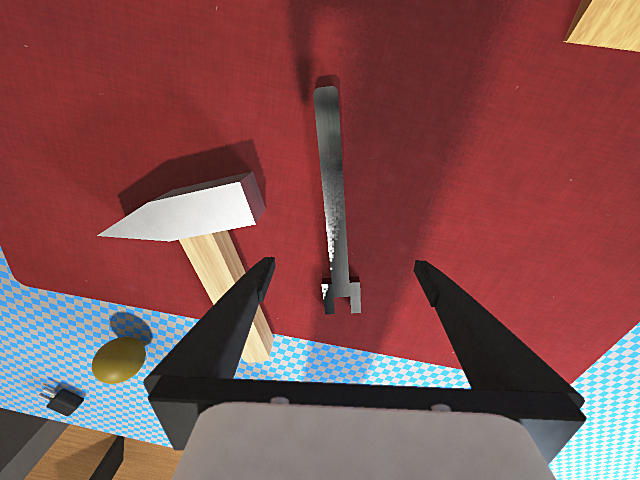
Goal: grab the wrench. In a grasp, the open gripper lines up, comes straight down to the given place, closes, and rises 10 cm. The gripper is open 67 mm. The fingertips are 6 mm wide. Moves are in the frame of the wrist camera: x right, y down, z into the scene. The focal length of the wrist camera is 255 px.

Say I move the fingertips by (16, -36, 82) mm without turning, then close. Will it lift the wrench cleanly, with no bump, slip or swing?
Yes.

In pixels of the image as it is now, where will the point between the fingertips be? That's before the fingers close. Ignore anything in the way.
(354, 209)

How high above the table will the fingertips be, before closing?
5 mm

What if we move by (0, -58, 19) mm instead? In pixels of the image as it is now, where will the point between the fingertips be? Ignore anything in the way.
(340, 156)

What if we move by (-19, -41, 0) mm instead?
(304, 178)

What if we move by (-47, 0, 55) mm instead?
(269, 256)

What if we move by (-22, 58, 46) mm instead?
(304, 344)

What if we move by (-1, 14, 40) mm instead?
(336, 278)

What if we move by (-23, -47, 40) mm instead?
(302, 183)

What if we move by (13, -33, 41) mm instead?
(358, 205)

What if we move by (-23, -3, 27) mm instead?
(300, 253)
